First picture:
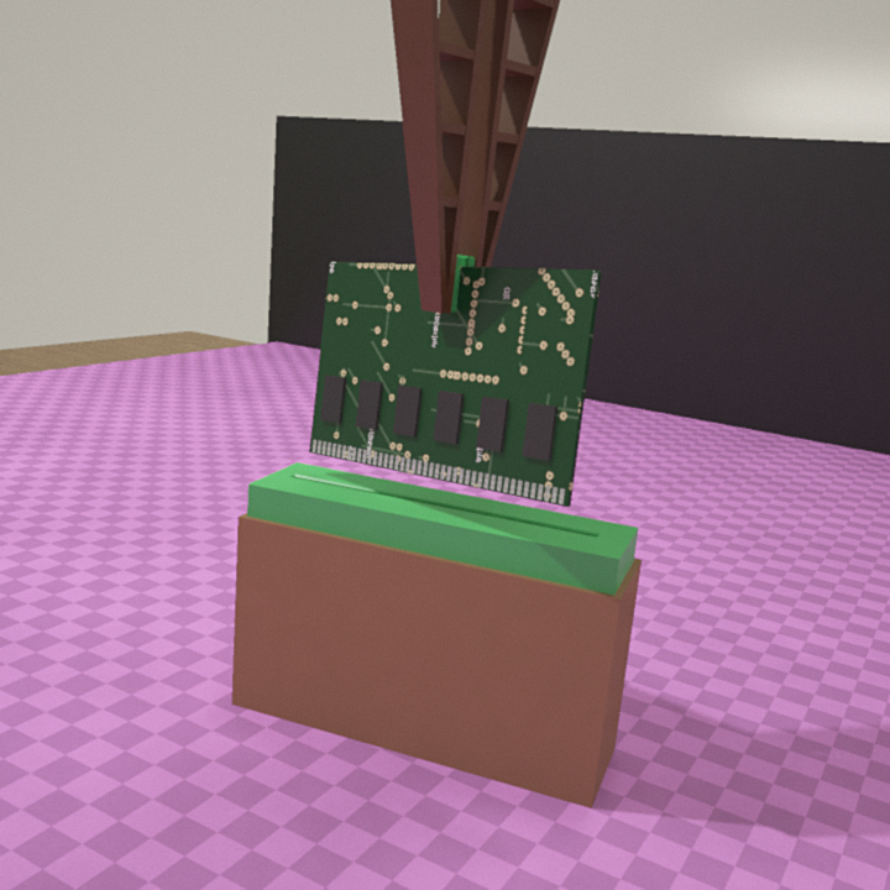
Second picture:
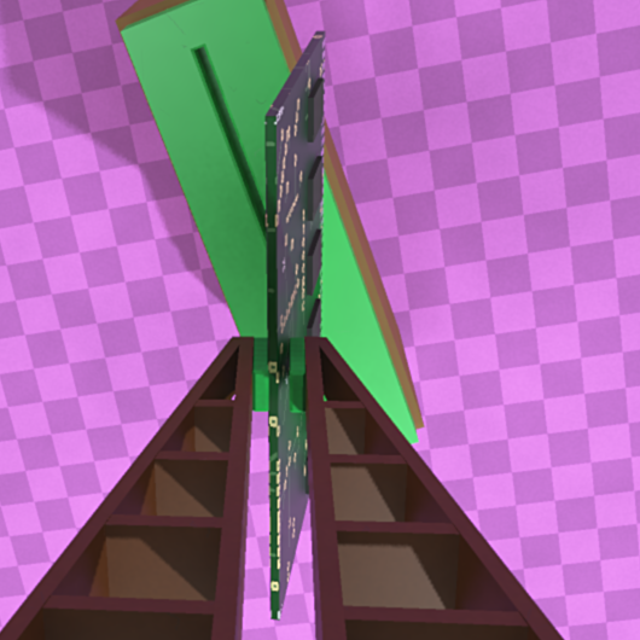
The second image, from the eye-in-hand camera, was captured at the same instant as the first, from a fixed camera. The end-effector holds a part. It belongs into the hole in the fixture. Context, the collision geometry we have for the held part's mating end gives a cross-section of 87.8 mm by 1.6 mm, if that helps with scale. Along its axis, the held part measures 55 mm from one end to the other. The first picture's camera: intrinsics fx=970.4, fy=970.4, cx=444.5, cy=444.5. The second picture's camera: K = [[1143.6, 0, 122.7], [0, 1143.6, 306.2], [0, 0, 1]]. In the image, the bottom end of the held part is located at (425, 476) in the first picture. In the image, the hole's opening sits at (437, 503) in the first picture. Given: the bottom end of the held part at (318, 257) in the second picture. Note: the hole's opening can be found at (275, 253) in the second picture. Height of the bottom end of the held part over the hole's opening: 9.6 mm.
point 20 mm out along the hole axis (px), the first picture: (443, 432)
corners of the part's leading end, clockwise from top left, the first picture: (313, 453), (318, 453), (562, 505), (559, 505)
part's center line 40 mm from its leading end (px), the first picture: (444, 323)
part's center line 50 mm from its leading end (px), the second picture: (277, 380)
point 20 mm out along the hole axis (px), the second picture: (275, 286)
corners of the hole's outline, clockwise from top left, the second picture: (196, 58), (206, 54), (347, 429), (337, 432)
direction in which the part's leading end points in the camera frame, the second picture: [0.28, -0.42, 0.86]
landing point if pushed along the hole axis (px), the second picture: (317, 242)
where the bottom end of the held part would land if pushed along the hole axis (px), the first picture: (423, 511)

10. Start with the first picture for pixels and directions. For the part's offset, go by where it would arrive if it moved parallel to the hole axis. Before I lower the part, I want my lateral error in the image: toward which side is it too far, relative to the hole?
The left.

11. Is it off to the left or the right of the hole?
left

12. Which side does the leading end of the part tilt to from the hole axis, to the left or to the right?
left

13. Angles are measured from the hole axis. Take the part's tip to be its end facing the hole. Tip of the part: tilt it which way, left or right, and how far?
2° to the right

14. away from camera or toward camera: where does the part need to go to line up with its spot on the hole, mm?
away from camera, 7.8 mm

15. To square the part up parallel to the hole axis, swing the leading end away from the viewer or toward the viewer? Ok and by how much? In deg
away, 10 degrees

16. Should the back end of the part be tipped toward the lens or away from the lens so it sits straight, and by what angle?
Toward the lens, 10°

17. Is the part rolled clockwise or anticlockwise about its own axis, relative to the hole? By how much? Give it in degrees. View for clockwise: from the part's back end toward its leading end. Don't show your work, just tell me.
clockwise, 20 degrees

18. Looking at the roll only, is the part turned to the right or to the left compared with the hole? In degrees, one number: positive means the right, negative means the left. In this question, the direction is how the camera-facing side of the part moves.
-20
